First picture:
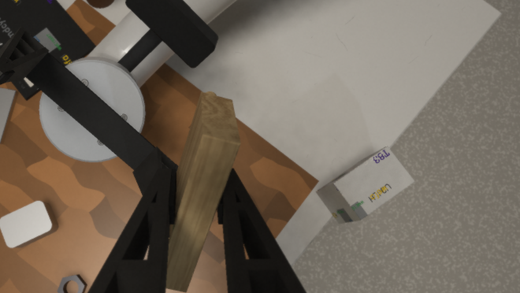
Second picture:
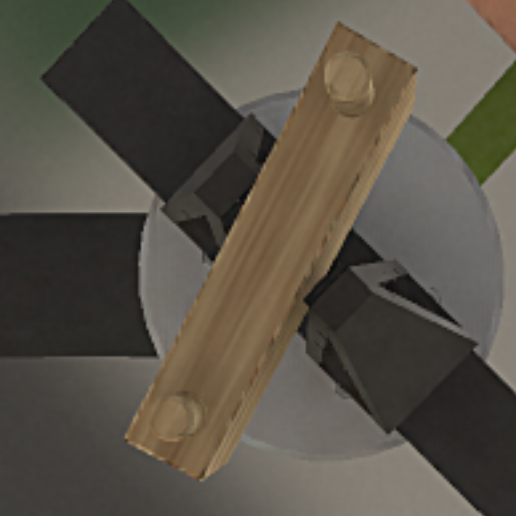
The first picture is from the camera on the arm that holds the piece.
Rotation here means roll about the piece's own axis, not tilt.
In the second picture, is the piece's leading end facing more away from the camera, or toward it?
Toward
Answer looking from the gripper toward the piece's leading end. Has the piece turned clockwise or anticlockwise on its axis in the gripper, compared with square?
Clockwise
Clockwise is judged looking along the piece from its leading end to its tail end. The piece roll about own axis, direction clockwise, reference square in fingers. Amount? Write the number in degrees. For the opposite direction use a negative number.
-16
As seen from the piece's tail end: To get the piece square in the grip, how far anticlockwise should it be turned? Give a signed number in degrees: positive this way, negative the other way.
16
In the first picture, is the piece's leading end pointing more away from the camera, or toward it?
Away
